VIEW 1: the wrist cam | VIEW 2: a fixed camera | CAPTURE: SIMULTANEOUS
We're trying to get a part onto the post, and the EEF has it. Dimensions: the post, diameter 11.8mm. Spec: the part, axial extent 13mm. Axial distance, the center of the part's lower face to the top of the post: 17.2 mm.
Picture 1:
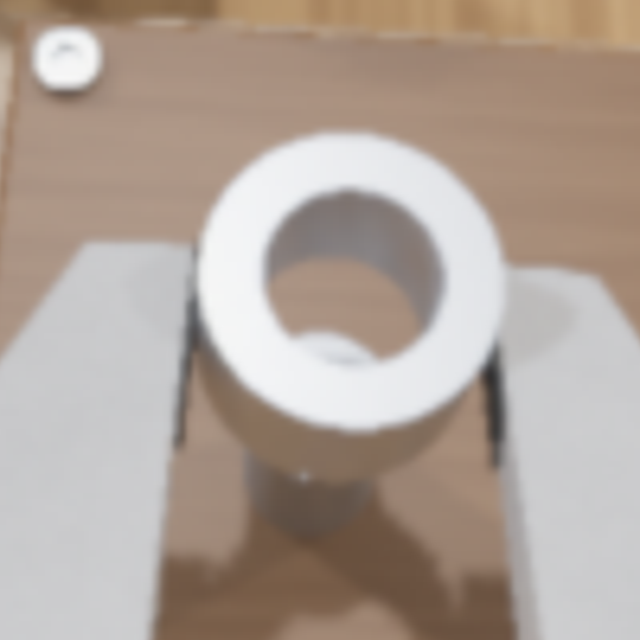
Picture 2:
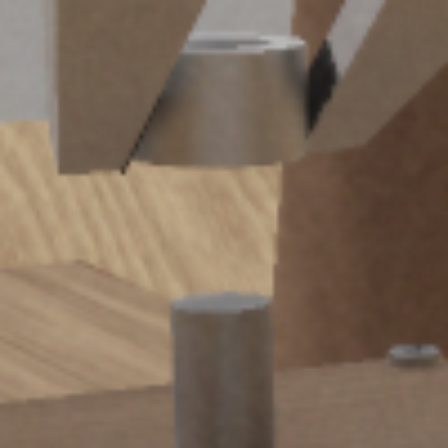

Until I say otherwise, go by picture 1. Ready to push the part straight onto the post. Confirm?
Not yet. Swing the part's tail end 2° to the left and 2° toward the viewer, pivoting on its lower end. Then push it straight on.
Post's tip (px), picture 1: (320, 407)
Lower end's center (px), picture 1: (333, 341)
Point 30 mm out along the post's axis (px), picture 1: (344, 281)
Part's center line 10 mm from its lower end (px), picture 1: (348, 292)
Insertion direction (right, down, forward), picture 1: [-0.06, 0.53, 0.84]
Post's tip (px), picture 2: (220, 302)
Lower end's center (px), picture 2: (216, 157)
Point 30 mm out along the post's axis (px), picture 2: (212, 47)
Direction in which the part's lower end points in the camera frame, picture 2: [0.01, 0.98, 0.21]
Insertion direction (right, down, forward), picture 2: [0.04, 0.97, 0.25]
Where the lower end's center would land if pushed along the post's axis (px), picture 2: (221, 302)
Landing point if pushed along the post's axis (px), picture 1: (321, 408)
